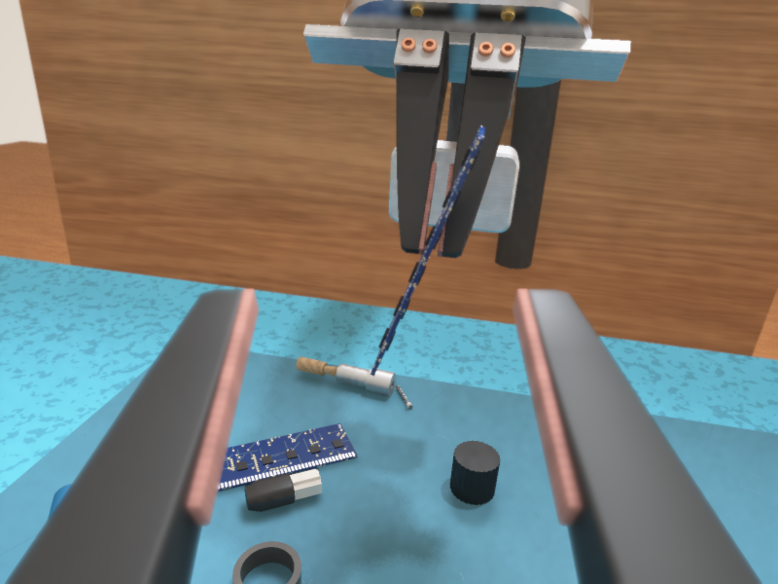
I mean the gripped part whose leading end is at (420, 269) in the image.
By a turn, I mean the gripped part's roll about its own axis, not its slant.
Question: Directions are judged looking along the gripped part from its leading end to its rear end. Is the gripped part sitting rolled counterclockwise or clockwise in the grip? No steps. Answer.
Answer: clockwise
